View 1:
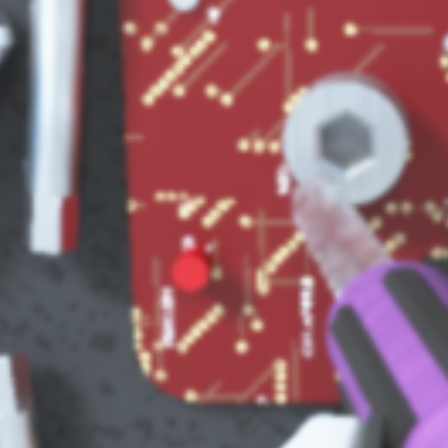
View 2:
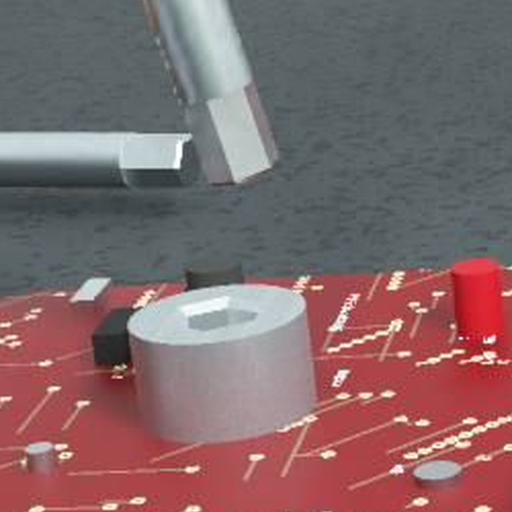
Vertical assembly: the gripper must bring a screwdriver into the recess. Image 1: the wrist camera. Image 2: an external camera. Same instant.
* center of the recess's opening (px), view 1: (345, 144)
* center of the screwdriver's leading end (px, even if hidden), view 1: (315, 202)
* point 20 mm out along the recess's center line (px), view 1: (334, 167)
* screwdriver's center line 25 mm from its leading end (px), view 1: (334, 232)
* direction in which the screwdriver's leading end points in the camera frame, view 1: [-0.20, -0.25, 0.95]
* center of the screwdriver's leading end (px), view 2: (245, 173)
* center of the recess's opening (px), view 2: (216, 313)
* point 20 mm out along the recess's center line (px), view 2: (193, 138)
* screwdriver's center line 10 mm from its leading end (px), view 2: (216, 90)
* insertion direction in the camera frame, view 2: [0.10, 0.95, 0.29]
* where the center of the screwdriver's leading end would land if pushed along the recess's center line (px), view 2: (260, 292)
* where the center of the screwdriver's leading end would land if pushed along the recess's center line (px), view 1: (323, 185)
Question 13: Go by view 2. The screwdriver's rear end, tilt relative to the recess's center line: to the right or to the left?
left
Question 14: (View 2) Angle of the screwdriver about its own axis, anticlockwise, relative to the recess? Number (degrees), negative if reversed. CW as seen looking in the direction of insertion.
-2
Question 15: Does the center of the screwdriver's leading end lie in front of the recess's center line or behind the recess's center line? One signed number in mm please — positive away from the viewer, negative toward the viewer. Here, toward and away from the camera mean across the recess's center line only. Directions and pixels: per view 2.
6
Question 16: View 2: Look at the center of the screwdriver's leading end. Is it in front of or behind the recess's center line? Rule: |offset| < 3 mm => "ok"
behind
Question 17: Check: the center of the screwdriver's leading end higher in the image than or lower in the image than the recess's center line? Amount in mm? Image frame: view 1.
7 mm lower
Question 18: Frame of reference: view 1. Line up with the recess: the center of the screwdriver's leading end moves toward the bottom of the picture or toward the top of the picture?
up
